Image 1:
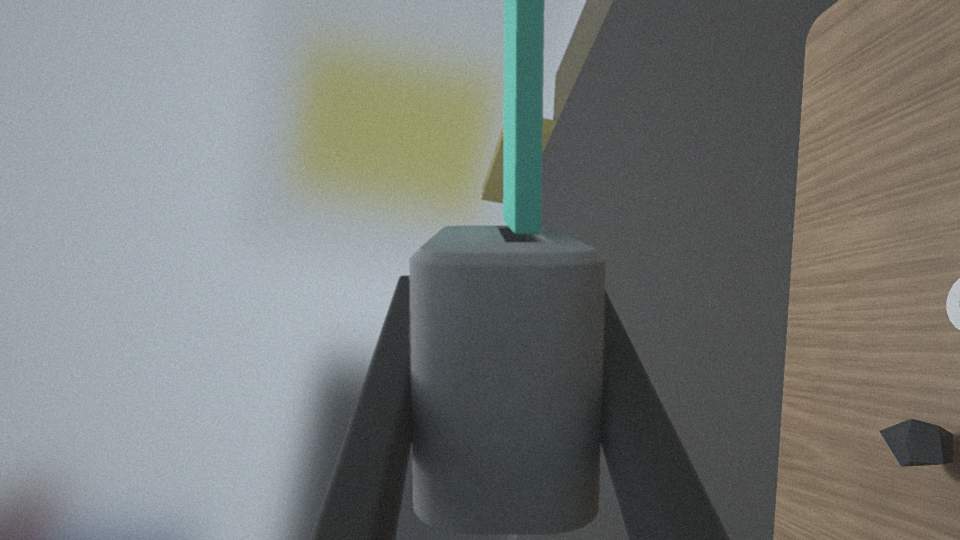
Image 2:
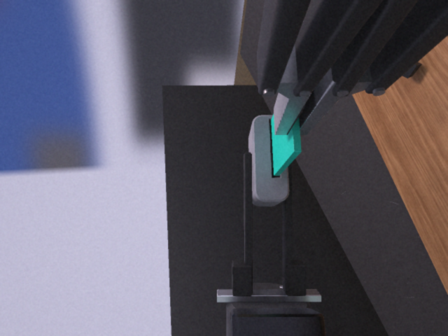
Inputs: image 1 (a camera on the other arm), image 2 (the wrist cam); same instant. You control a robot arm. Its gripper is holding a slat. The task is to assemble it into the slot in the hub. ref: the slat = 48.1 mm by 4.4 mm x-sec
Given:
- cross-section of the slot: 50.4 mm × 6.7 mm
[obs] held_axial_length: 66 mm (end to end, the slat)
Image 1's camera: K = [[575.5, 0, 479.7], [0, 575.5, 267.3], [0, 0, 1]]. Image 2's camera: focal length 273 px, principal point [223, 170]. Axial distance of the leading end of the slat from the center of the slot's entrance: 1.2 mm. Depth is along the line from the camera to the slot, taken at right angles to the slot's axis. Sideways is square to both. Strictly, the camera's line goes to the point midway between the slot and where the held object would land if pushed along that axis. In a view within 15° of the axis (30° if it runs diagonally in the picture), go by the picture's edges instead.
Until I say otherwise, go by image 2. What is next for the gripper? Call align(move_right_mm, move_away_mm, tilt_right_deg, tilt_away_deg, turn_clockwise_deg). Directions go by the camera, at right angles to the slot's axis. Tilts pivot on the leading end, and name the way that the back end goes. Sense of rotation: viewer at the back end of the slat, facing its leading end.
align(0.0, 0.0, 0, 0, 0)
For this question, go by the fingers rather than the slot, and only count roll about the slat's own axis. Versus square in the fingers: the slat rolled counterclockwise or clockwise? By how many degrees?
0°
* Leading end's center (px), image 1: [518, 226]
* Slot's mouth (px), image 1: [518, 232]
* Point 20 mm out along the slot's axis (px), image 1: [519, 132]
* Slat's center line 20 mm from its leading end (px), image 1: [519, 127]
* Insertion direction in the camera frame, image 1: [0.00, 0.99, 0.12]
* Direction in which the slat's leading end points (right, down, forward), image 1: [0.00, 0.99, 0.12]
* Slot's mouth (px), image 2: [274, 147]
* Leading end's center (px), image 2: [275, 147]
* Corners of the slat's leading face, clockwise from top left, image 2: [271, 119], [276, 119], [279, 175], [273, 175]
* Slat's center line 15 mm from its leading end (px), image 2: [278, 140]
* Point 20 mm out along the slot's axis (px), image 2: [279, 139]
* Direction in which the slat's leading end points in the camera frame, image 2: [0.01, 0.23, 0.97]
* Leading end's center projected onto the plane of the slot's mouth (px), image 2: [274, 147]
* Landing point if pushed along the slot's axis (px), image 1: [518, 232]
